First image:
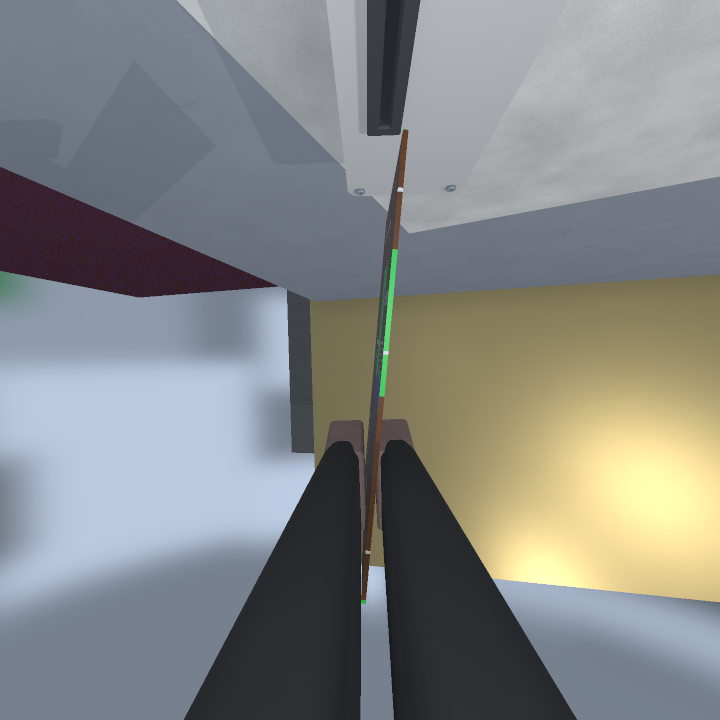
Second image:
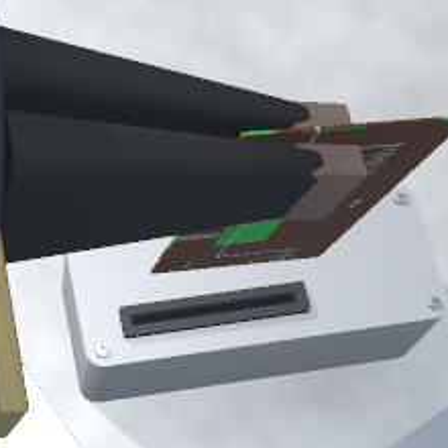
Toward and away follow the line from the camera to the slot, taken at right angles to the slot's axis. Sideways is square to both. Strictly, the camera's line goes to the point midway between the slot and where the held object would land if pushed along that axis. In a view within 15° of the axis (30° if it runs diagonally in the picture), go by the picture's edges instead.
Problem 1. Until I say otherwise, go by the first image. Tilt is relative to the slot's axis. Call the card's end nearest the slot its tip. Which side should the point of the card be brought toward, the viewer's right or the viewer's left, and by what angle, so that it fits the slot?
The viewer's left, 7°

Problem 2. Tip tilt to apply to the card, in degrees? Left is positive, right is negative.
+7°

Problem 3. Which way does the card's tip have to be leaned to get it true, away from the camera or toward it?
Away

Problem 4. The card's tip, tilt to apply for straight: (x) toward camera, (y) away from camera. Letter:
y
